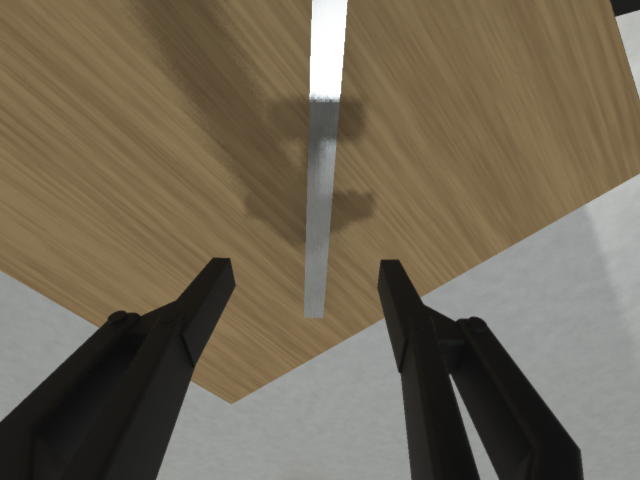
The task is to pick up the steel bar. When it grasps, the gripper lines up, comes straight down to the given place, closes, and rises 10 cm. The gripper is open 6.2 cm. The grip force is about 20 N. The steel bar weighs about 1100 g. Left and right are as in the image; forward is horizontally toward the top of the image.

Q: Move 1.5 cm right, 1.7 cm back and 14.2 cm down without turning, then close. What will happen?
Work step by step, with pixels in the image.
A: Open fingertips: (300, 197) and (367, 197)
Their height above the table: 0.8 cm
Way in: clear.
The fingers overlap it by 1.4 cm from their tips.
Width at the pads: 2.1 cm
Once gripped, the pads press on it head-on.
Weight: about 1100 g
Center of mass: (319, 197), 0.1 cm horizontally from the middle of where it's gripped
The pads can hold that.
Answer: It's held firmly, and lifts cleanly.
